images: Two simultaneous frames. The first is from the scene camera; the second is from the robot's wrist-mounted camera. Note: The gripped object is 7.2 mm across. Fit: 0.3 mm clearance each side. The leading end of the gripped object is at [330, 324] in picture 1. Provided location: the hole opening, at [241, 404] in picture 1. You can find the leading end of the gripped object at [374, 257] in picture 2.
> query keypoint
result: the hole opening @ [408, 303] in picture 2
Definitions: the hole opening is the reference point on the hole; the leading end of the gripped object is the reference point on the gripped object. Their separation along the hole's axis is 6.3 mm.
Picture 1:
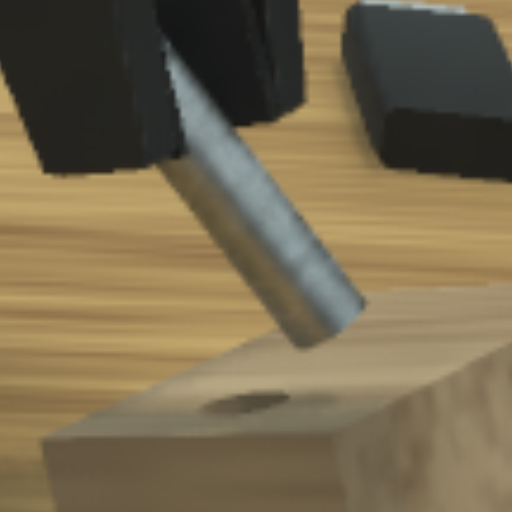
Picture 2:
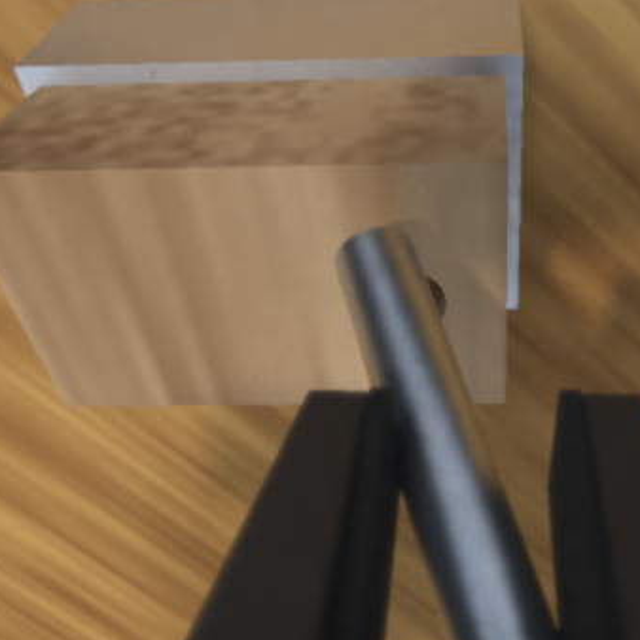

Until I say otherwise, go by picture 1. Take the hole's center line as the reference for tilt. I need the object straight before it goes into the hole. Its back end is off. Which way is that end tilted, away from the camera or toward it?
Toward the camera.
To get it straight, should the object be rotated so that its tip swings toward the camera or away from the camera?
Toward the camera
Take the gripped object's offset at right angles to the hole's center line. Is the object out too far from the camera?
No
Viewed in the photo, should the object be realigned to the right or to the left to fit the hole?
Left
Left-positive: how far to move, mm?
8.7 mm
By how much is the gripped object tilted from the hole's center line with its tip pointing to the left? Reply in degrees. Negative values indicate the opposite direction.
-24
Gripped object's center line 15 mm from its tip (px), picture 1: [222, 182]
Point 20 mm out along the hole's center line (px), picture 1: [189, 177]
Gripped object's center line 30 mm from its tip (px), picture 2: [480, 573]
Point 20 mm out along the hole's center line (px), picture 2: [390, 443]
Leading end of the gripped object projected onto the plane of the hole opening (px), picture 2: [382, 221]
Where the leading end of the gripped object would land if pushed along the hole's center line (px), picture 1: [347, 396]
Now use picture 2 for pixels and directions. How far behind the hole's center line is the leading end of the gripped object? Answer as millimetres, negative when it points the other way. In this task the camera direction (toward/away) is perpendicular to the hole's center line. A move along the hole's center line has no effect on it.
-8.8
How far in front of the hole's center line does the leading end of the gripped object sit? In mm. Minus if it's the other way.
8.8
